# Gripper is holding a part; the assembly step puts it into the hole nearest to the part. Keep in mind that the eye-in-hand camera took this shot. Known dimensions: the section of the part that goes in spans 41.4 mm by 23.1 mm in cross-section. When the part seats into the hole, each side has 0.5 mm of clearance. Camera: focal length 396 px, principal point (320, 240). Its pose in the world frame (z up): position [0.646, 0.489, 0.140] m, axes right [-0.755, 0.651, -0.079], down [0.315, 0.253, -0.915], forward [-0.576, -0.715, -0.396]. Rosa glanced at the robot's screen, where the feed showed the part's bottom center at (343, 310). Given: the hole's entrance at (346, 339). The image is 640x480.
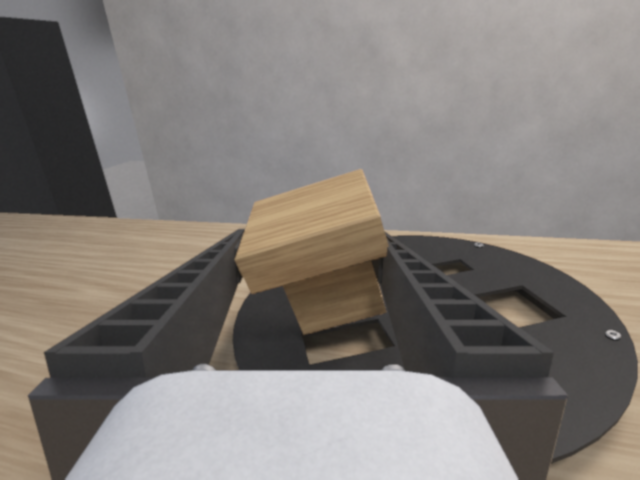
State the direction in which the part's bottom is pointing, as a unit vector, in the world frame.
[-0.22, 0.10, -0.97]
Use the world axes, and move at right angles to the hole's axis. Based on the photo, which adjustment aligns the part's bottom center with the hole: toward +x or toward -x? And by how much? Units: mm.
+x, 4.2 mm
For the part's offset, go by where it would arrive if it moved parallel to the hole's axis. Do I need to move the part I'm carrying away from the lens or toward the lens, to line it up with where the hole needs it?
I need to move it toward the lens.
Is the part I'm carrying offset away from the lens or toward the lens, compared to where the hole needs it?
It's offset away from the lens.
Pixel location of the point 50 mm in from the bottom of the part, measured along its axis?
(312, 225)
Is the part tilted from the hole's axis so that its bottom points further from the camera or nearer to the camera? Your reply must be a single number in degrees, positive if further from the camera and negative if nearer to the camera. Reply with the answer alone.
4
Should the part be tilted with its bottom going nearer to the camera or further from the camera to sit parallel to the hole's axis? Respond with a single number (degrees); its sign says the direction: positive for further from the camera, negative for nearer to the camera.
-4
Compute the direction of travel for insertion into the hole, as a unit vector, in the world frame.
[0.00, 0.00, -1.00]
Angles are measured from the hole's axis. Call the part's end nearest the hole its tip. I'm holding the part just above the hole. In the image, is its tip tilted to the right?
Yes
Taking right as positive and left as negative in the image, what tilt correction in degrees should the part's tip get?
-13°
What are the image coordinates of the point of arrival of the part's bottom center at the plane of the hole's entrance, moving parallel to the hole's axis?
(344, 331)
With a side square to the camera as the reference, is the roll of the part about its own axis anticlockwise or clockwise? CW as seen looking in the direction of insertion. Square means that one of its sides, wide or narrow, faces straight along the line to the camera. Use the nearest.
Clockwise
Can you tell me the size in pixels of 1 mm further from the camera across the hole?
1.3
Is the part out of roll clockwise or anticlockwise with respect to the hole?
Clockwise
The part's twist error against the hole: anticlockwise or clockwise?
The twist error is clockwise.
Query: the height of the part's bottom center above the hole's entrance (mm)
12.7 mm
